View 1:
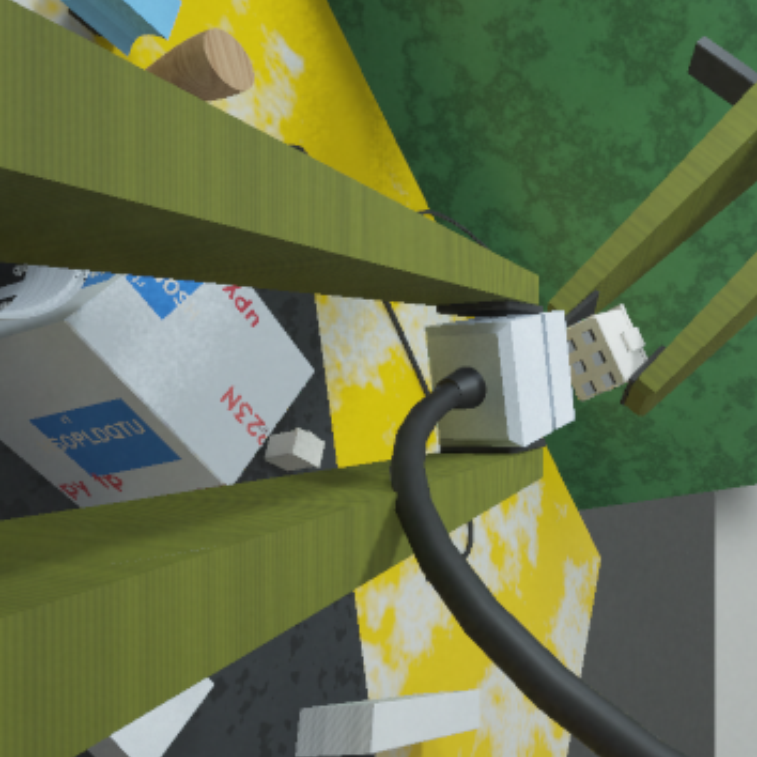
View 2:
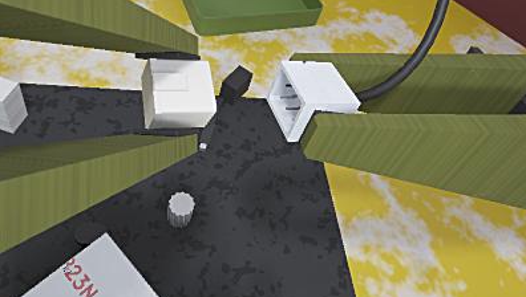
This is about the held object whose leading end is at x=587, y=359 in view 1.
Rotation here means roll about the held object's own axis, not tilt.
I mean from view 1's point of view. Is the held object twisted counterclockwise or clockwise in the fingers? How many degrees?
27 degrees clockwise

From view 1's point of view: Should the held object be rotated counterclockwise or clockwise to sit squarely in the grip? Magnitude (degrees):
27 degrees counterclockwise

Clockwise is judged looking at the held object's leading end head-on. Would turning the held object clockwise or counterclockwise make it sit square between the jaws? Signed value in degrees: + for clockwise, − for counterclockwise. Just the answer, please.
-27

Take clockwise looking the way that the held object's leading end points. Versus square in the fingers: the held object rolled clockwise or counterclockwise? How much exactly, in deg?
27 degrees counterclockwise
